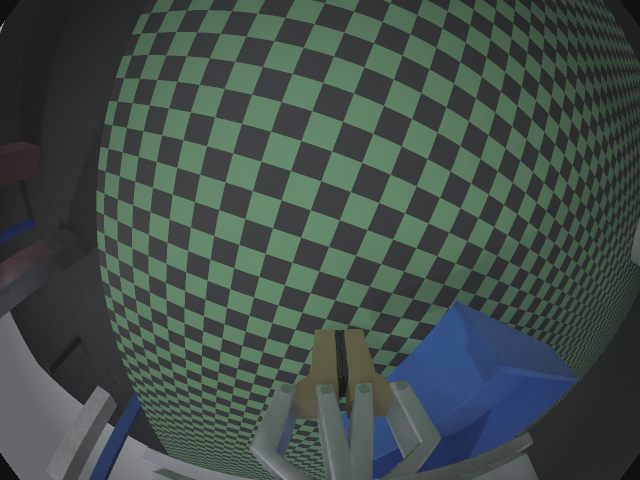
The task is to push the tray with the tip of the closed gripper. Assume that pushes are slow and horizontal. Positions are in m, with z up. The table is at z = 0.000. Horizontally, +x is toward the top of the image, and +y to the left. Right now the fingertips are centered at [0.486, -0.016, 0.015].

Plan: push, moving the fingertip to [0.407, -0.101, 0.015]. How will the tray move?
It slides along with almost no turn.

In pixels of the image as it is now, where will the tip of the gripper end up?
[438, 398]

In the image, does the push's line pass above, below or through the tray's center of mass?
Through it

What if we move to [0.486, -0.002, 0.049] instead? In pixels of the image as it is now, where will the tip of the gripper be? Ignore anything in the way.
[310, 394]

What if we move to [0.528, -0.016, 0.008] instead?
[341, 265]
